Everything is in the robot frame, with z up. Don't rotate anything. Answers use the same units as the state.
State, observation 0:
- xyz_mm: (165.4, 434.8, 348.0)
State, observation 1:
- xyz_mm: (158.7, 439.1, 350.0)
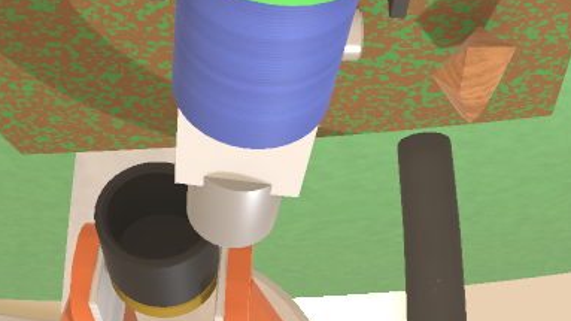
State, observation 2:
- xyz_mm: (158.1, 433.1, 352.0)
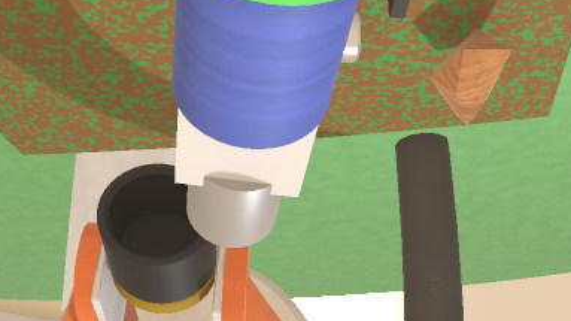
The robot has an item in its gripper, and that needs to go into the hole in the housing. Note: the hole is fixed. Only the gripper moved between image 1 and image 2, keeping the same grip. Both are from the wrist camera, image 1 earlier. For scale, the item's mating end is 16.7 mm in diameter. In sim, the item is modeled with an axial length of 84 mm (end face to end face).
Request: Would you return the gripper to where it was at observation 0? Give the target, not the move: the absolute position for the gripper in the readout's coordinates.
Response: (165.4, 434.8, 348.0)
